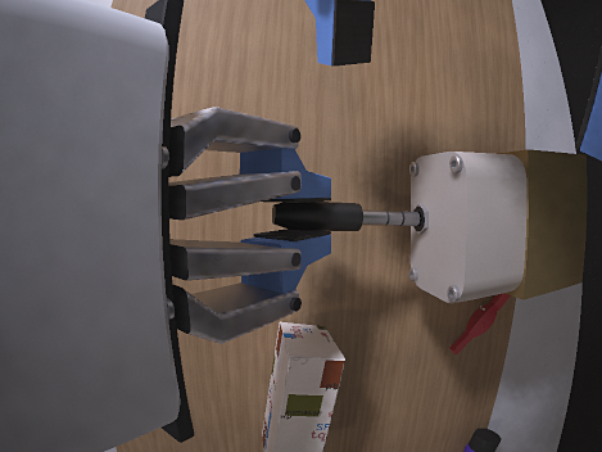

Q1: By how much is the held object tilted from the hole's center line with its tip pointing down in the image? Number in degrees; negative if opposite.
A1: 3
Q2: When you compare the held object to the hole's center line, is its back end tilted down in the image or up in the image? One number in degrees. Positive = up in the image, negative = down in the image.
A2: 3
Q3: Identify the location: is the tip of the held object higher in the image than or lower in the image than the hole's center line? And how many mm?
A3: 0.1 mm higher
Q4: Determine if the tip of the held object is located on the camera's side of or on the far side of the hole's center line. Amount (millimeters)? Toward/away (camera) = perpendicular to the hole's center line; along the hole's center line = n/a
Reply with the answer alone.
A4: 0.0 mm
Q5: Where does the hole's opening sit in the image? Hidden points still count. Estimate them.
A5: [418, 219]
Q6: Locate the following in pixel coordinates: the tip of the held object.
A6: [417, 218]
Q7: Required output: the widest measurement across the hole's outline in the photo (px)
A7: 15
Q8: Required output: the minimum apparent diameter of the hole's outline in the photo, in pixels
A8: 7
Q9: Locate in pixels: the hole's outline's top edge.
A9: [418, 211]
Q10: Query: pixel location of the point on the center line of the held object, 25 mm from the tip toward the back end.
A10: [368, 217]
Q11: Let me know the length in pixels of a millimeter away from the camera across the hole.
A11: 1.0
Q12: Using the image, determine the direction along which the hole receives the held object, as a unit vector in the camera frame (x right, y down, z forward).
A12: [0.97, -0.01, 0.22]
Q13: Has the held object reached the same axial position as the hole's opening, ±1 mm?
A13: Yes
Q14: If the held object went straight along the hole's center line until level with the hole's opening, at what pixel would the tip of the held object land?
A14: [418, 218]
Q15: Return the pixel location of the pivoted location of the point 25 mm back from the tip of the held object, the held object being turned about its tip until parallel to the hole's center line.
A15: [365, 221]
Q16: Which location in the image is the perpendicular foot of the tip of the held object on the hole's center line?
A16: [417, 219]
